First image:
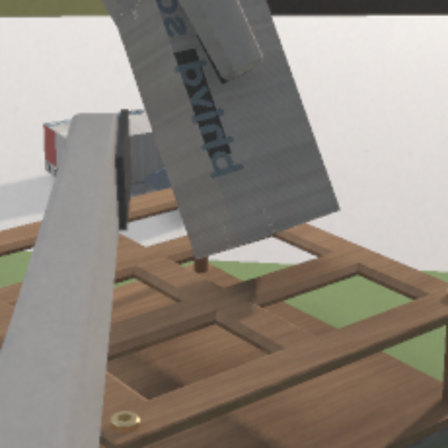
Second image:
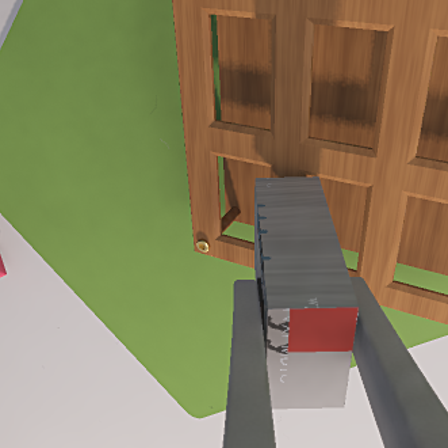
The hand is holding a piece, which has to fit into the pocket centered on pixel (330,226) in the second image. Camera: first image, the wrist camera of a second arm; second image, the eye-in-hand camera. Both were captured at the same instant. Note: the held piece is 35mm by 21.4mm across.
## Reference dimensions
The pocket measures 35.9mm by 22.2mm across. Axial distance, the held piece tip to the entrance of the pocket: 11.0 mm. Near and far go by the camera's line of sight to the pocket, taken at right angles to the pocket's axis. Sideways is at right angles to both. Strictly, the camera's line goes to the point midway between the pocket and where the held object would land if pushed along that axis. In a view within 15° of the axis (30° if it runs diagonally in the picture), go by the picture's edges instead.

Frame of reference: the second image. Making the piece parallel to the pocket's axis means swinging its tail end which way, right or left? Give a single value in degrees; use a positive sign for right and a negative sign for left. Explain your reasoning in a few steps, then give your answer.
Leading end at (284, 222)
50 mm back along its center line: (300, 314)
If it were straight, that would be at (216, 308)
The difference has a component of 71.1 px right
At about 3.52 px/mm, that's 71.1 / 3.52 = 20.2 mm
Its tail end leans asin(20.2 / 50) = 24° that way, so its leading end points left
Answer: -24
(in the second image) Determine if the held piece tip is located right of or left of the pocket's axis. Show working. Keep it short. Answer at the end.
Leading end at (284, 222), pocket at (330, 226)
Gap along the axis ≈ 11.0 mm
Pushed straight in, it lands at (297, 208)
Its miss has a component of 37.9 px left
Scale that way ≈ 2.77 px/mm
Offset = 37.9 / 2.77 = 13.7 mm
Answer: left
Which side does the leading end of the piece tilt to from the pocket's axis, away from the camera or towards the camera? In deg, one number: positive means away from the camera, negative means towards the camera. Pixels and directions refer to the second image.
16
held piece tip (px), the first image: (268, 235)
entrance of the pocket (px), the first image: (249, 254)
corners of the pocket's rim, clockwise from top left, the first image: (174, 257), (272, 228), (324, 251), (224, 283)
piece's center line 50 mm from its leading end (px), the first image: (207, 60)
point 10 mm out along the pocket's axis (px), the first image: (250, 221)
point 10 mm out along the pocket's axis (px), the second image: (320, 240)
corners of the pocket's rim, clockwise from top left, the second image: (303, 175), (366, 188), (355, 274), (299, 258)
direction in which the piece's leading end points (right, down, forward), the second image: [0.00, -0.58, 0.81]
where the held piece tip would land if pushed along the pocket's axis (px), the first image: (268, 273)
